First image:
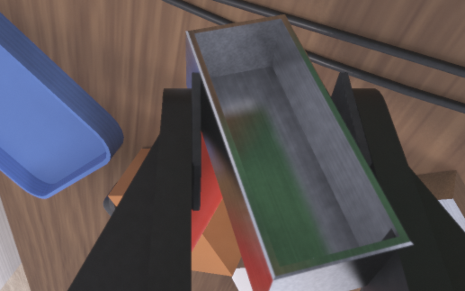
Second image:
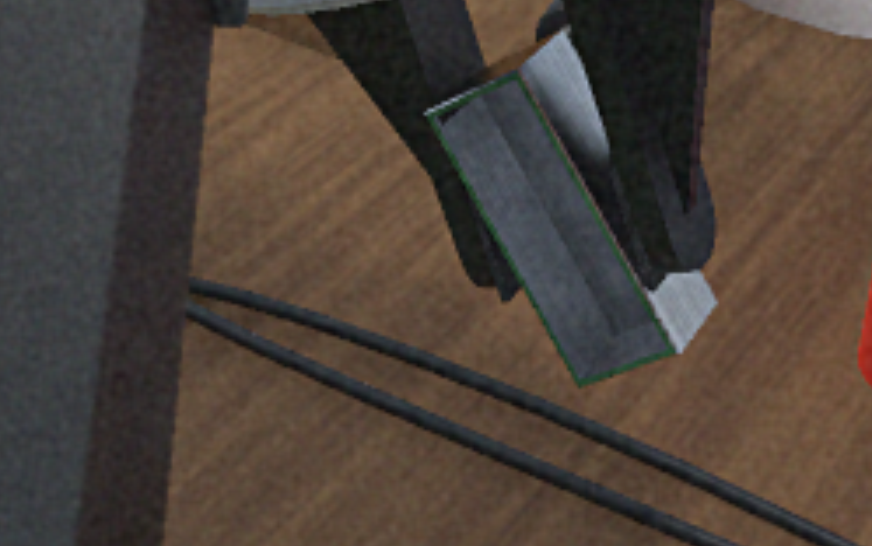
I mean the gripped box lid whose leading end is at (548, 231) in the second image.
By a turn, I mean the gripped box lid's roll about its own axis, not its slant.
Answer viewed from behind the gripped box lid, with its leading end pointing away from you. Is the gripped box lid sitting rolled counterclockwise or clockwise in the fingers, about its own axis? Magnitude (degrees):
14 deg clockwise
